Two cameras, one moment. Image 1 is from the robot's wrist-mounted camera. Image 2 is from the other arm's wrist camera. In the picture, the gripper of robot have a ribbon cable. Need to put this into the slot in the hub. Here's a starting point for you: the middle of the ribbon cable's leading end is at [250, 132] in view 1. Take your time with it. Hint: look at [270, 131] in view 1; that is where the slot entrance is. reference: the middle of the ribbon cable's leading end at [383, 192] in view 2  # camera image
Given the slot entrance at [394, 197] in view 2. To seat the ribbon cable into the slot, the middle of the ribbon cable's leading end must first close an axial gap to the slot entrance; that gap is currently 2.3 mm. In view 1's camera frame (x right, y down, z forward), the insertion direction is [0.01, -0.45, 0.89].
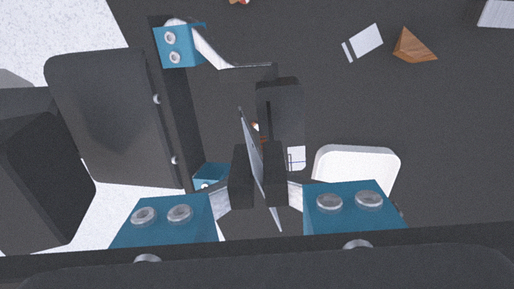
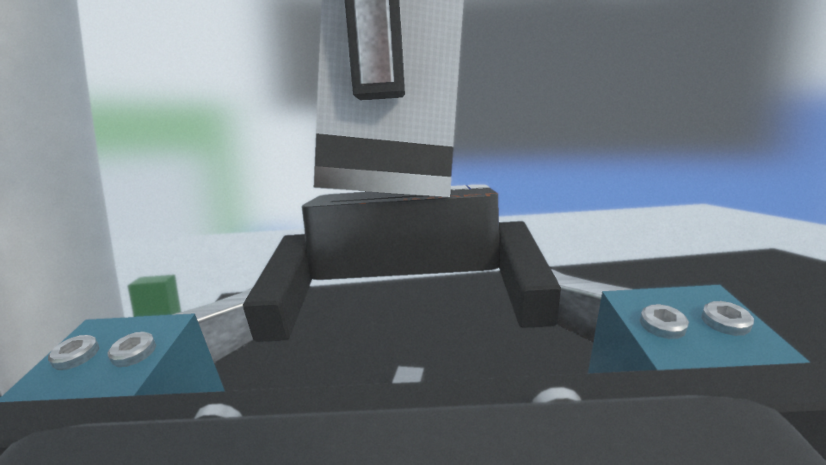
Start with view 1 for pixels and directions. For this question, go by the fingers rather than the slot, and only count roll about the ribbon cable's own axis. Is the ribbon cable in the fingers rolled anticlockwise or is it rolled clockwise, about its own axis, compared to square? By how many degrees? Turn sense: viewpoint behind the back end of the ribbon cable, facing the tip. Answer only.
anticlockwise, 13°

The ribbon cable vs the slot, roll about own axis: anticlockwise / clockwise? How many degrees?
anticlockwise, 14°

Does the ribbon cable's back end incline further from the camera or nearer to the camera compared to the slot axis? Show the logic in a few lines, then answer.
If it were straight, the ribbon cable would be seen about 24° from end-on
It's seen about 31° from end-on
Its back end leans 31 - 24 = 7° further from the camera, so its tip points nearer to the camera
Answer: further

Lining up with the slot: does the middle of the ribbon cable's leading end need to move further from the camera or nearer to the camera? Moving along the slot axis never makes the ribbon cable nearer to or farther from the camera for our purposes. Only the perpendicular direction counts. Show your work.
View 1: tip at [250, 132], slot at [270, 131]
View 2: tip at [383, 192], slot at [394, 197]
Let g be the gap along the axis, d the offset away from view 1's camera, and s the offset to the right in view 1
s ≈ -8.9 mm
In view 1 it looks -0.4 mm out along the axis: 0.41 g + 0.91 d + 0.09 s = -0.4
In view 2 it looks 1.1 mm out along the axis: 0.99 g - 0.02 d + 0.13 s = 1.1
Solving: g = 2.3 mm, d = -0.6 mm
Answer: further

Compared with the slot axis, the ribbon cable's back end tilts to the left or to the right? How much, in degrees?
right, 9°

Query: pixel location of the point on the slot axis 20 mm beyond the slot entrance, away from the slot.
[272, 152]

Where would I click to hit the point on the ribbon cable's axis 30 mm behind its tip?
[261, 176]

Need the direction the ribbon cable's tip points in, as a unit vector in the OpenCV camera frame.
[-0.15, -0.54, 0.83]

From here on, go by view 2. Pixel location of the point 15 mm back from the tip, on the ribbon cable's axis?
[388, 114]

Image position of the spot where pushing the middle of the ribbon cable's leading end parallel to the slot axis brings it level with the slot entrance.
[384, 204]

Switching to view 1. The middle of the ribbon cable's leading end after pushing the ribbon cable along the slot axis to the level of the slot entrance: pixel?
[250, 130]
